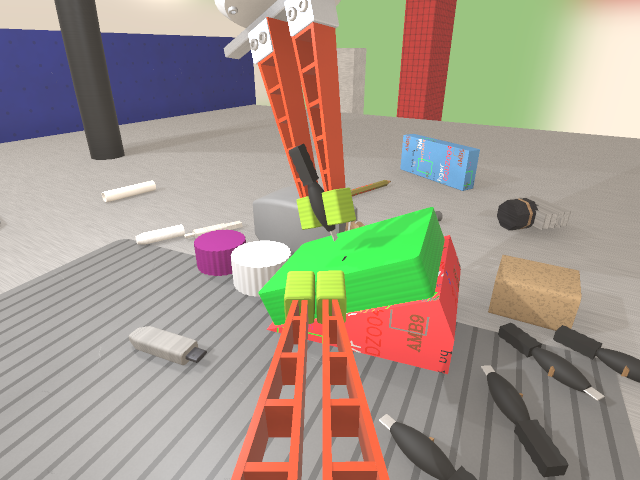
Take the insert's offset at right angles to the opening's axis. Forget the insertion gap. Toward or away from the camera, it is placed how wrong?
Too far away from the camera

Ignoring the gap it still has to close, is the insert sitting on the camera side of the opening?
No
